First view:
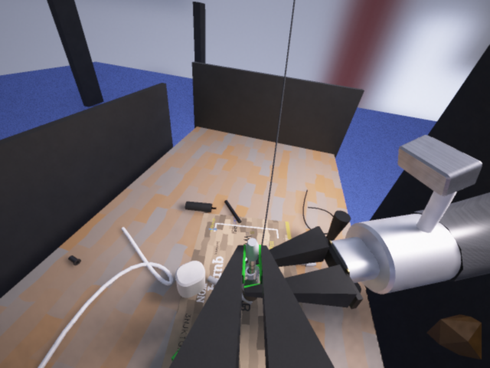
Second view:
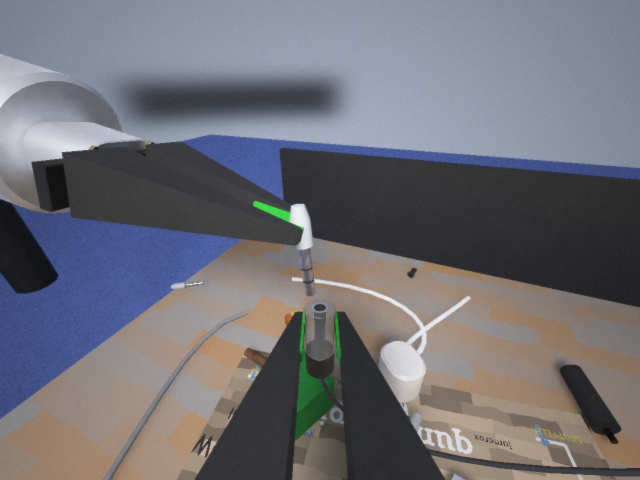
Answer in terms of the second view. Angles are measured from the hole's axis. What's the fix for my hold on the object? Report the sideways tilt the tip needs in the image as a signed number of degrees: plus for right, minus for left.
-6.1°
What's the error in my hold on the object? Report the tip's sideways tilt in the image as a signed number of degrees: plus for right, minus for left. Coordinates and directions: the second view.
6.1°
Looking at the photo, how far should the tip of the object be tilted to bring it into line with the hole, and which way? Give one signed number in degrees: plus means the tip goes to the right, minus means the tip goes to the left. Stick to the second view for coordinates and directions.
-6.1°
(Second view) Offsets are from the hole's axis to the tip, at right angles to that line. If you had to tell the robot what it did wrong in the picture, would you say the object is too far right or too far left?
I'd say it's too far left.
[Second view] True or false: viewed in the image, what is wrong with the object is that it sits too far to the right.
False
